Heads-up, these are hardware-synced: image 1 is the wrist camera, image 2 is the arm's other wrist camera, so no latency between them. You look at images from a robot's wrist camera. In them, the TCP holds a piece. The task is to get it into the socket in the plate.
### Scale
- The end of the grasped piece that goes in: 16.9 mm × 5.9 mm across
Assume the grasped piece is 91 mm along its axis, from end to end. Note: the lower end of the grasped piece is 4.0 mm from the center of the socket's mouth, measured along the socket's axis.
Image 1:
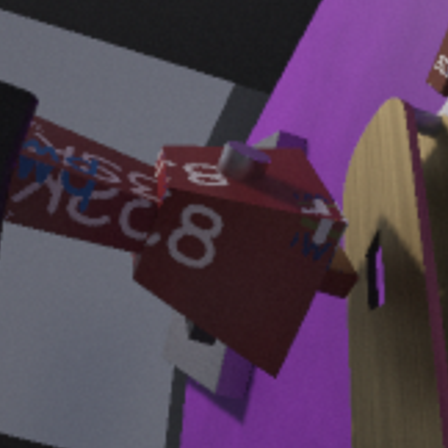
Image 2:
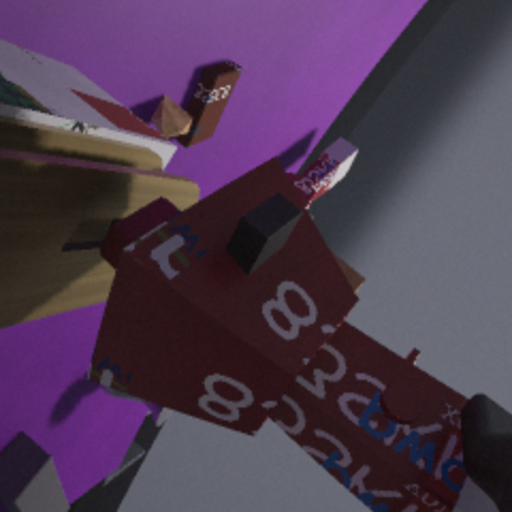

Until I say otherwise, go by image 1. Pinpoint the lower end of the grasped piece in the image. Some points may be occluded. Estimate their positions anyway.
(342, 271)
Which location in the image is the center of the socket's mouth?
(374, 272)
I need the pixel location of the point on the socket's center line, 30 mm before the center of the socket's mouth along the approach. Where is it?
(218, 230)
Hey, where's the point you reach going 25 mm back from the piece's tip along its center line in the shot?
(218, 231)
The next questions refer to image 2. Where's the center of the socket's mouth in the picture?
(95, 234)
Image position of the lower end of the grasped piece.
(134, 221)
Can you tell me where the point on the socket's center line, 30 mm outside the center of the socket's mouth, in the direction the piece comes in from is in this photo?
(230, 341)
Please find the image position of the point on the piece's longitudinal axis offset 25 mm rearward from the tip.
(243, 315)
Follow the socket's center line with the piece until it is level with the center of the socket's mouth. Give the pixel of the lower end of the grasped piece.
(118, 208)
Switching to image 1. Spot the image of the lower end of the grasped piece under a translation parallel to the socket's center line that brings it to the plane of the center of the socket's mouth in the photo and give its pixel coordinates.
(361, 276)
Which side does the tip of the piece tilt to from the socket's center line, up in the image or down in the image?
Down
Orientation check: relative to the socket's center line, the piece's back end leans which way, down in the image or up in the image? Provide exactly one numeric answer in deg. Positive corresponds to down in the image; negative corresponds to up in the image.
-2
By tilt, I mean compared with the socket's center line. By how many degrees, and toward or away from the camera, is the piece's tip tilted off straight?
2 degrees, away from the camera.
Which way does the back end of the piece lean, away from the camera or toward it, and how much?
Toward the camera, 2 degrees.
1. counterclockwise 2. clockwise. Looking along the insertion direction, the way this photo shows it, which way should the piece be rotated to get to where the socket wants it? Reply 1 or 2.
2
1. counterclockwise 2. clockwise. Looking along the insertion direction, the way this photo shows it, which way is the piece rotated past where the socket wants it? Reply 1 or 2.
1
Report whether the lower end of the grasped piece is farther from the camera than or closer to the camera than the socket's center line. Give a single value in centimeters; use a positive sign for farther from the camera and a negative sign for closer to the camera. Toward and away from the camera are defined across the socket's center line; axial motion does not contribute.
0.6
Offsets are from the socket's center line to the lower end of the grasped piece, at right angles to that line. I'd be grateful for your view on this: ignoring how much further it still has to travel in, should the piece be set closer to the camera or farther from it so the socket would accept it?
closer
